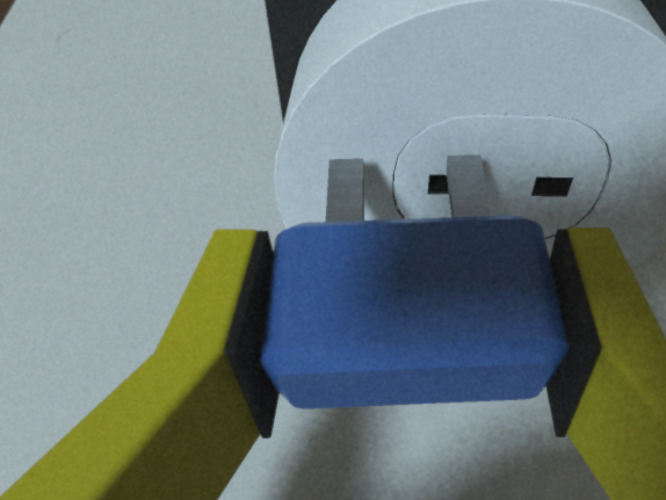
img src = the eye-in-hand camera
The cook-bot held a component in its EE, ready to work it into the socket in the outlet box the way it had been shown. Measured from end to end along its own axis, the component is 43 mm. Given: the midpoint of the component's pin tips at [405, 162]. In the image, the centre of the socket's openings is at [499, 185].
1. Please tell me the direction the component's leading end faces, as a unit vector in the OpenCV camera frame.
[-0.04, -0.81, 0.59]

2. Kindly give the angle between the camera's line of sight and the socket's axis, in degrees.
44°

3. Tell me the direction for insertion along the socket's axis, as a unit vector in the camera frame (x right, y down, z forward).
[-0.02, -0.72, 0.70]

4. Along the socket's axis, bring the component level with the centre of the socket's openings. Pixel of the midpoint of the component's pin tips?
[405, 149]

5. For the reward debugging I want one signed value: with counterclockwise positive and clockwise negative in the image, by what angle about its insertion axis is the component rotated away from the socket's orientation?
3°

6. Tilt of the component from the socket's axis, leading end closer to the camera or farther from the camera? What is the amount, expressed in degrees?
closer, 8°

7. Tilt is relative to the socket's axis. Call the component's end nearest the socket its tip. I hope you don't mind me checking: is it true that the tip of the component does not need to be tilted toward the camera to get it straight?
Yes

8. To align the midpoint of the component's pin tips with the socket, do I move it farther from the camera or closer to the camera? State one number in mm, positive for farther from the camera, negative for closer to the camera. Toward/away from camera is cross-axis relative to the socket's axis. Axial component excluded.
12.5

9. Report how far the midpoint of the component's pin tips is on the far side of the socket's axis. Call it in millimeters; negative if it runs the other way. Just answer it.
-12.5

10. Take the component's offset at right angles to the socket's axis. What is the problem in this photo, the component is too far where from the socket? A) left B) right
A
